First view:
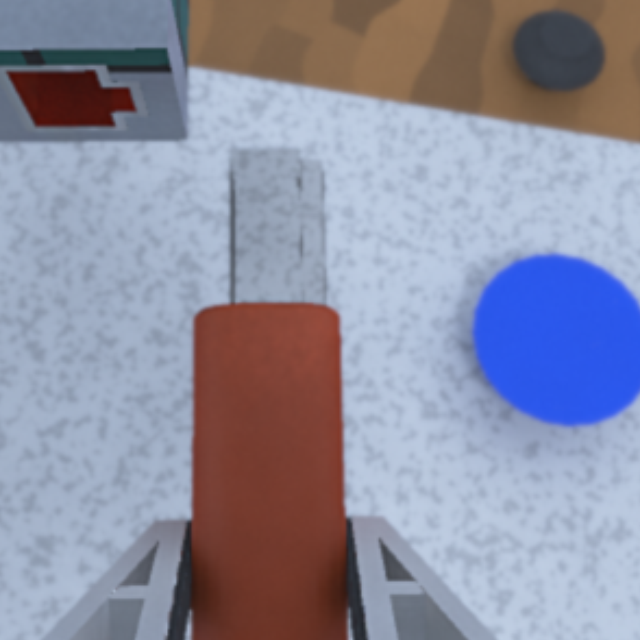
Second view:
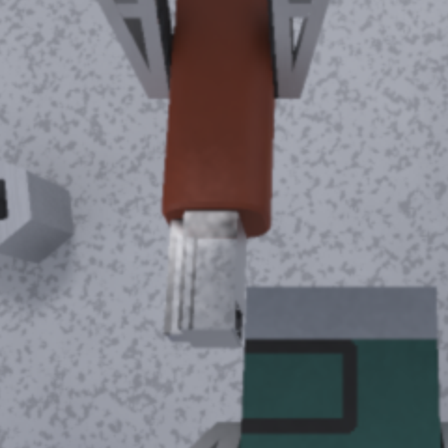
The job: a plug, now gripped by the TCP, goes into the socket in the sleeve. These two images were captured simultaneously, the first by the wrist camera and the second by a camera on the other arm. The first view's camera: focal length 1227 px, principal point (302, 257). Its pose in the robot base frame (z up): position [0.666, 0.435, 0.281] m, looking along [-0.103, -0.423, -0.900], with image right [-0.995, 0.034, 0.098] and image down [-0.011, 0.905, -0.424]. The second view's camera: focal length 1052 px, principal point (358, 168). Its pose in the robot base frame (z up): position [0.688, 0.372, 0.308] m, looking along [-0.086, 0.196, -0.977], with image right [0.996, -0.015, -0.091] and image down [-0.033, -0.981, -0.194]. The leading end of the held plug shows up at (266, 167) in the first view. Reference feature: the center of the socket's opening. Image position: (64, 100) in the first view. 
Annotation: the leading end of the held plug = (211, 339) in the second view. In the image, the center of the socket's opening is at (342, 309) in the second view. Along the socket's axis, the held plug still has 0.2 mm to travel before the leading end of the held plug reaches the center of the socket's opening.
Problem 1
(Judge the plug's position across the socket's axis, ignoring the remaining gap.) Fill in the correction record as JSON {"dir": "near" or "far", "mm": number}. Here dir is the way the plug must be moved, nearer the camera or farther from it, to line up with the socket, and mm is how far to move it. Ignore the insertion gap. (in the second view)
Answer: {"dir": "near", "mm": 18}

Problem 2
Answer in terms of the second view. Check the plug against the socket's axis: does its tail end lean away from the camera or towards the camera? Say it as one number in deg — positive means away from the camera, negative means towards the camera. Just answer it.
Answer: 0

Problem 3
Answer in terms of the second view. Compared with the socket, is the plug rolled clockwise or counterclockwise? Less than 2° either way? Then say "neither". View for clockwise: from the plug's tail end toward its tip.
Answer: neither

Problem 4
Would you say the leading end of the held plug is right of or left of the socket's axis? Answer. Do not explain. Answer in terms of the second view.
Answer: Left
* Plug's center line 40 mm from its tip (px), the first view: (269, 595)
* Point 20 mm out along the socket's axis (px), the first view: (55, 335)
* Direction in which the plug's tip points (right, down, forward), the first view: [-0.02, -0.96, 0.27]
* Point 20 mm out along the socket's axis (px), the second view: (343, 139)
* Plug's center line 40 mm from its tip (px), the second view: (225, 50)
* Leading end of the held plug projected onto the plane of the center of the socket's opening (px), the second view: (211, 340)
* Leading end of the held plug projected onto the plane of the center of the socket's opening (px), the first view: (266, 165)
